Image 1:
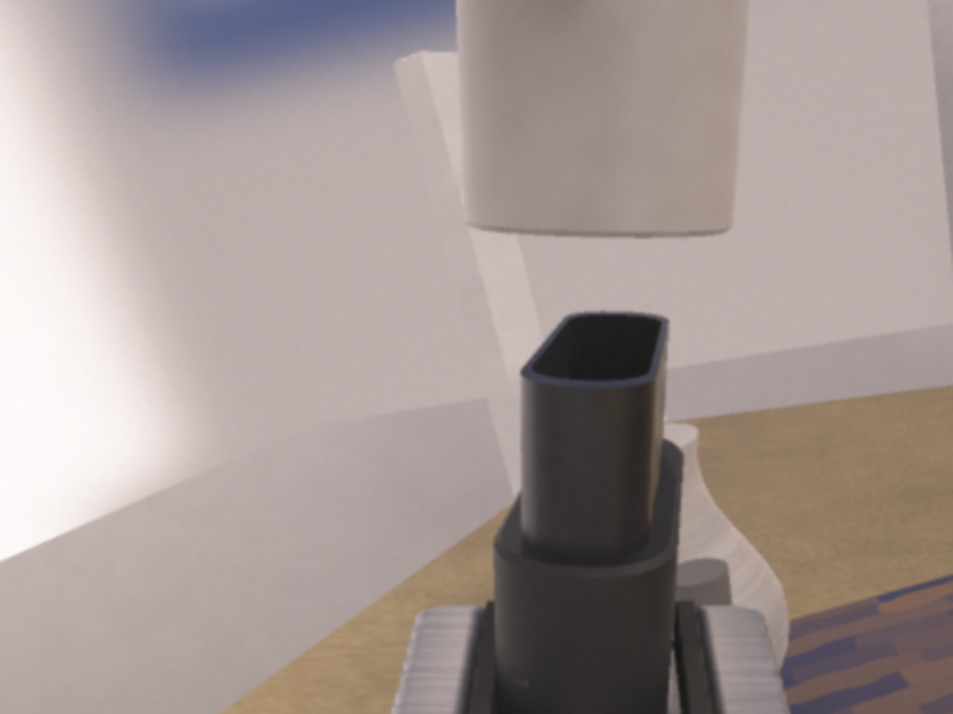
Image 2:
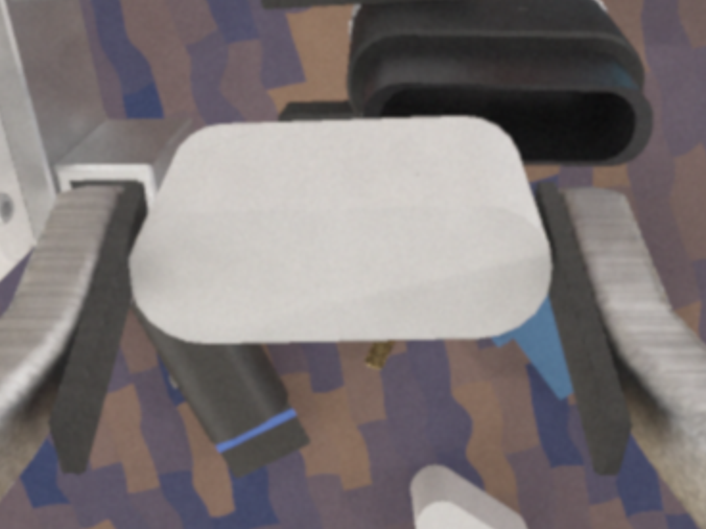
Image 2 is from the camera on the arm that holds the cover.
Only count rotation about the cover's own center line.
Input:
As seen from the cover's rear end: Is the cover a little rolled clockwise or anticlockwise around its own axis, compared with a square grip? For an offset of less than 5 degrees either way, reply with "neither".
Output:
neither
